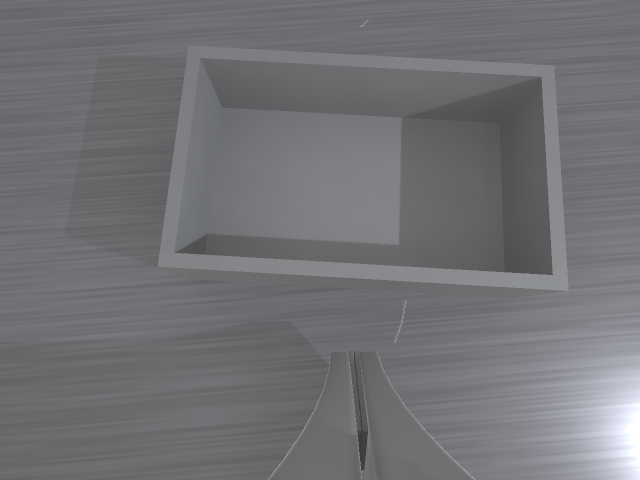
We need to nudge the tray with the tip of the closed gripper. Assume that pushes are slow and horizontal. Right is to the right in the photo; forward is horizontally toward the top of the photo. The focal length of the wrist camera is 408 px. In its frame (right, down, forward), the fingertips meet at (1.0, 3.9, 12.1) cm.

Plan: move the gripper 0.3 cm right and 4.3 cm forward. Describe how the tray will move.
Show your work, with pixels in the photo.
The push goes from (352, 370) to (359, 229).
In the photo, it goes mostly up.
The center of mass is at (359, 184).
The push's line passes through the center of mass.
Pushing up, through the center of mass, slides it with almost no turn.
Answer: It slides along with almost no turn.

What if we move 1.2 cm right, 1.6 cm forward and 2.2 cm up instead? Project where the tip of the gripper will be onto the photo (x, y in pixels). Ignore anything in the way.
(408, 314)

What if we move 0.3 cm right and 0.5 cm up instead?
(363, 372)
